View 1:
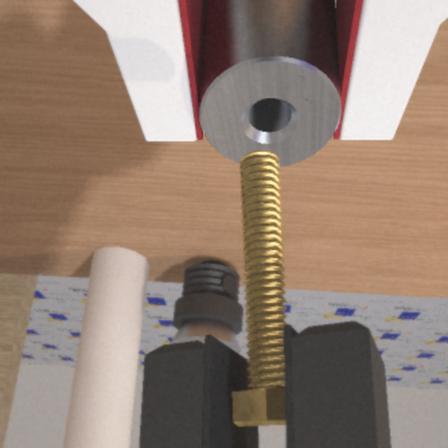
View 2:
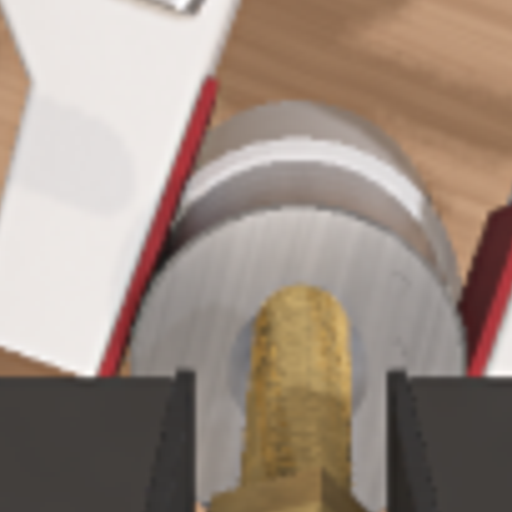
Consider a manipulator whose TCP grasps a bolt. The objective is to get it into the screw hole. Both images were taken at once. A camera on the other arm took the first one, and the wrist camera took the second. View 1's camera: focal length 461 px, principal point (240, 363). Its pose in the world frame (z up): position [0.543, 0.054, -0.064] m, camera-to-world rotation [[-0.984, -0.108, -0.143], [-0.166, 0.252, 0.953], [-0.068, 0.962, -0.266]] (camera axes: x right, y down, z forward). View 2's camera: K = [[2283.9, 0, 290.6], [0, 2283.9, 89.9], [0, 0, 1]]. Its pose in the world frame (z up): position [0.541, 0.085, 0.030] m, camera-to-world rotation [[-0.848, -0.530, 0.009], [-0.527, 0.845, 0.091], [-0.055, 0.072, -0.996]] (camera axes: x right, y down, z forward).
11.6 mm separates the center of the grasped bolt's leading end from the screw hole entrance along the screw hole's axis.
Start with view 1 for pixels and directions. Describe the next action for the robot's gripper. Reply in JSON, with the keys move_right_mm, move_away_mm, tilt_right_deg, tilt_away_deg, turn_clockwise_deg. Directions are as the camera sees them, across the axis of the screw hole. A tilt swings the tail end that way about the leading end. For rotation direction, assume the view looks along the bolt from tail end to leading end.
{"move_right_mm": 1.6, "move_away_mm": 5.0, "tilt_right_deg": -2, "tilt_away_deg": -9, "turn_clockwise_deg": 0}
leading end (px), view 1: (259, 160)
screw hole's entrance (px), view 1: (269, 122)
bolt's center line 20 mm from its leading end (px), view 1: (264, 293)
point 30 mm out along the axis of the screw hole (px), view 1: (271, 290)
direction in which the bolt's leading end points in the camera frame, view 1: [-0.03, -0.99, 0.13]
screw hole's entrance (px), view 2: (298, 371)
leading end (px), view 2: (301, 327)
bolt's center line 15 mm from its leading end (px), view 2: (298, 418)
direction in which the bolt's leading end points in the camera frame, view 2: [0.02, -0.24, 0.97]
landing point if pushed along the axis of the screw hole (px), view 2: (300, 294)
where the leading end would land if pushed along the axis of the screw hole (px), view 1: (259, 97)
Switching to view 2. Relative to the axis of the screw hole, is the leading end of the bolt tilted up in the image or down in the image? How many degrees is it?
9 degrees up
